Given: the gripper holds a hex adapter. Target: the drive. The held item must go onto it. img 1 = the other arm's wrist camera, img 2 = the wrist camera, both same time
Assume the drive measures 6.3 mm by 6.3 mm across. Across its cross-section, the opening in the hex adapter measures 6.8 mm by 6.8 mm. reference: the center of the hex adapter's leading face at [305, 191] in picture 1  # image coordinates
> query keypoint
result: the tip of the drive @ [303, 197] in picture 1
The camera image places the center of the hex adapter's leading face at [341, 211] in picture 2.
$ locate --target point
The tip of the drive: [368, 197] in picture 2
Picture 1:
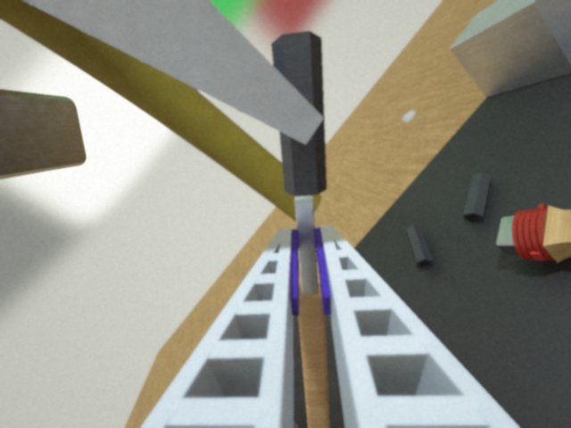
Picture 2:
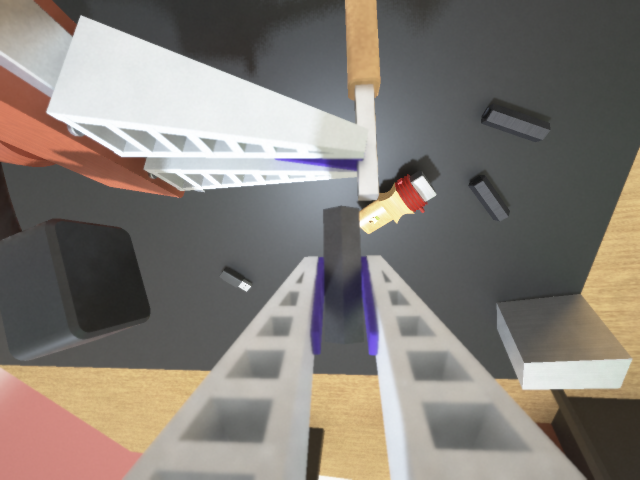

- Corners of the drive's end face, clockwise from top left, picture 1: [294, 195], [312, 194], [313, 198], [294, 200]
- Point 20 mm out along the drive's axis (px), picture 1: [299, 137]
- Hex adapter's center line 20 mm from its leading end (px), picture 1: [301, 123]
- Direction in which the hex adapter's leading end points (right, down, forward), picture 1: [0.09, 0.94, 0.32]
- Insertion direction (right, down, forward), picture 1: [0.09, 0.94, 0.32]
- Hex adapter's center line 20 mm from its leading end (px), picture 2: [342, 272]
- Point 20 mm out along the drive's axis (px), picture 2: [370, 258]
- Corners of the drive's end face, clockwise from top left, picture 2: [358, 194], [379, 193], [376, 200], [357, 200]
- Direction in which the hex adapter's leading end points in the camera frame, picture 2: [-0.01, -0.99, 0.16]
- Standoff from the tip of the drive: 4 mm
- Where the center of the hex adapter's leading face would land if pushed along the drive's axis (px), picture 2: [340, 199]
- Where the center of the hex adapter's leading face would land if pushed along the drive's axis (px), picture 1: [306, 204]
